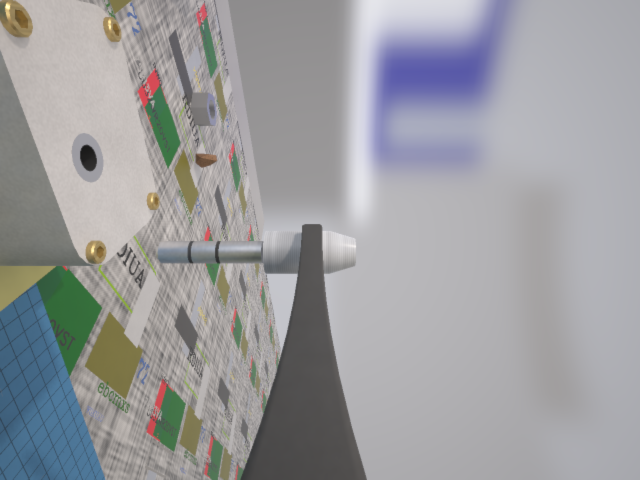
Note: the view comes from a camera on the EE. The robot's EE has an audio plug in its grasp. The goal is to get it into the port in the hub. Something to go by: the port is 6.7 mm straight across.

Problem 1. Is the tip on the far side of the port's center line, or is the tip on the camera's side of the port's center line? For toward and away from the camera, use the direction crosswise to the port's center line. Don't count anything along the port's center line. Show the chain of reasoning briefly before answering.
Tip at (159, 252), port at (88, 158)
Gap along the axis ≈ 13.8 mm
Pushed straight in, it lands at (110, 252)
Its miss has a component of 16.4 px away from the camera
Scale that way ≈ 2.32 px/mm
Offset = 16.4 / 2.32 = 7.1 mm
Answer: far side
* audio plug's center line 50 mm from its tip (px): (337, 252)
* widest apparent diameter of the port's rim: 27 px
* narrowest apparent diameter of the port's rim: 16 px
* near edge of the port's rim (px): (79, 156)
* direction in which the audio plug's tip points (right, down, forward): [-1.00, 0.00, 0.00]
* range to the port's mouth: 10.9 cm
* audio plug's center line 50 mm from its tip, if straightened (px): (337, 252)
